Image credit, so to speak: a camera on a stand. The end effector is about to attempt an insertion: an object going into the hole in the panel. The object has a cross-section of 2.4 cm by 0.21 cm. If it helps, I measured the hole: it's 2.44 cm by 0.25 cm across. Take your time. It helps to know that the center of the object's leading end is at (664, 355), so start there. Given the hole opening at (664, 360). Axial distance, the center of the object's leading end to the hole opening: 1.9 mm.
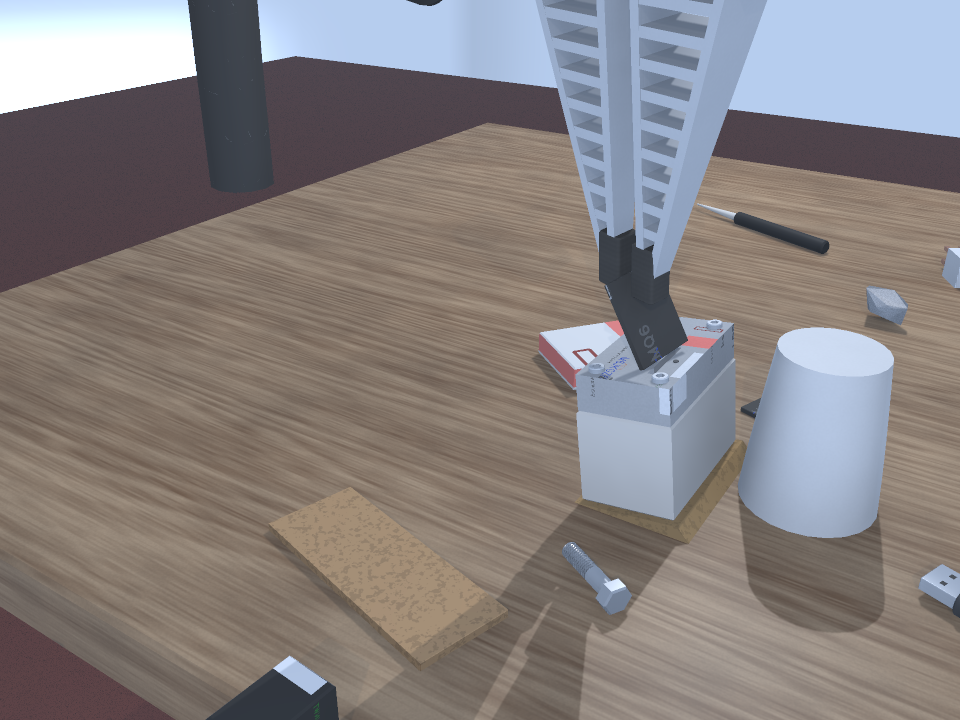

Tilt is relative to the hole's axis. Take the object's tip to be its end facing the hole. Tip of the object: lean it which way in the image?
Left

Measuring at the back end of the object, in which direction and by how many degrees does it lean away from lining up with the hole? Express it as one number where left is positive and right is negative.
+20°

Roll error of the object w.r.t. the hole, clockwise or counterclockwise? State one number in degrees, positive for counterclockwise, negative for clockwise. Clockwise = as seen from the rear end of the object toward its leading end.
-18

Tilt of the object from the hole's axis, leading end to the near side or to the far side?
near side

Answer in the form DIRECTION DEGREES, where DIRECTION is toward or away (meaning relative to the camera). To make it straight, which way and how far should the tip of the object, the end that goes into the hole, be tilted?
away 9
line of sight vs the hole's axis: 66°
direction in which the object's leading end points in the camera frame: [0.41, 0.90, 0.17]
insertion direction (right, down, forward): [0.10, 0.92, 0.39]
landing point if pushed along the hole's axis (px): (664, 360)
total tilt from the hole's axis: 22°
